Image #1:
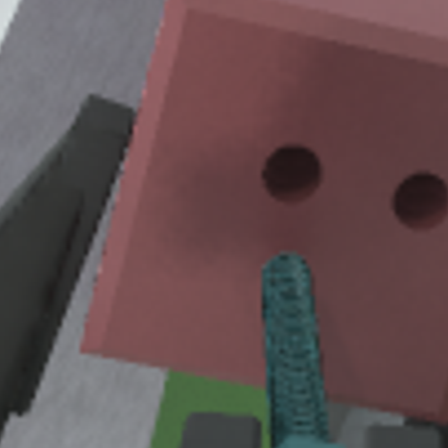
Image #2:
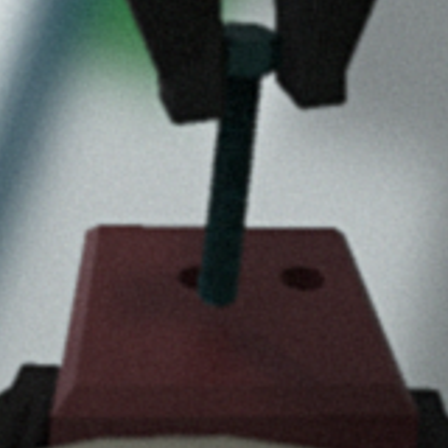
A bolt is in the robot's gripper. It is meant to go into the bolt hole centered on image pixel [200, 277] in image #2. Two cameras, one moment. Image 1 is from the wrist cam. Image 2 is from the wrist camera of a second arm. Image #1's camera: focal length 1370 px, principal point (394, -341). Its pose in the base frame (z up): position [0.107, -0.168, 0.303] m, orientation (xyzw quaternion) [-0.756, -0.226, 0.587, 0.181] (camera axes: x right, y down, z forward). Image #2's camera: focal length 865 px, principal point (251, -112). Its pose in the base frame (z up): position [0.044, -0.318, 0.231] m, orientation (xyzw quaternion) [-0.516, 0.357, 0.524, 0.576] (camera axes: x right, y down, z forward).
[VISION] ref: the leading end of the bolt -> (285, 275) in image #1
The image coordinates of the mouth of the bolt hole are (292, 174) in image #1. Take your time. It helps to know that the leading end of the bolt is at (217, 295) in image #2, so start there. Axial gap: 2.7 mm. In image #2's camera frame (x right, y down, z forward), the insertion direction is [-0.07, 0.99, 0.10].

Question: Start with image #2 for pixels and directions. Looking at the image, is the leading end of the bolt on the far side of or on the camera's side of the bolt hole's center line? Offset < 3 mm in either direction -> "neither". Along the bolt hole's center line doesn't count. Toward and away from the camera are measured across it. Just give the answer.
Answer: Camera's side
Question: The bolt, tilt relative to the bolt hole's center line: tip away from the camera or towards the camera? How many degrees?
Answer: Away, 3°
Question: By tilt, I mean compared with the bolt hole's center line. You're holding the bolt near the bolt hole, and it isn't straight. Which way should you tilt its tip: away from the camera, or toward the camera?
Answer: toward
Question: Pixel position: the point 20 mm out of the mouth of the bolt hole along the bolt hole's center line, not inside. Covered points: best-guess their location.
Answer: (210, 130)
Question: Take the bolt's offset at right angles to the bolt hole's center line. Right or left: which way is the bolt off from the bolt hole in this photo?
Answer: It's off to the right.
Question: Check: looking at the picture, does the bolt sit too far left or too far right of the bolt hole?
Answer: Too far right
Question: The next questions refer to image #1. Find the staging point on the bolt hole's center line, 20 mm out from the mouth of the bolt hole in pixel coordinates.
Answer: (298, 274)
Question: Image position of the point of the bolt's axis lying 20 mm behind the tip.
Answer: (297, 408)
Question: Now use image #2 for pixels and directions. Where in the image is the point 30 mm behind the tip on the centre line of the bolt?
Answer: (244, 58)
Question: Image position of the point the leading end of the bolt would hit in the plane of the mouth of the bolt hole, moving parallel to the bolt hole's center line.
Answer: (215, 317)
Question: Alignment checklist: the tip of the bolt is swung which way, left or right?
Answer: left
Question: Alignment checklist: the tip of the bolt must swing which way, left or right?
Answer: right
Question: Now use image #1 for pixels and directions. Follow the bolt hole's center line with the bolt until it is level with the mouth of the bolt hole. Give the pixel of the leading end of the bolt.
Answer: (285, 261)
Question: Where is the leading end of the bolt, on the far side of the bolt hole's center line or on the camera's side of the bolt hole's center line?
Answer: Far side
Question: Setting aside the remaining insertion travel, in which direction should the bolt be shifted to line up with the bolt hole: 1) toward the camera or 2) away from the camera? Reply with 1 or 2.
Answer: 1
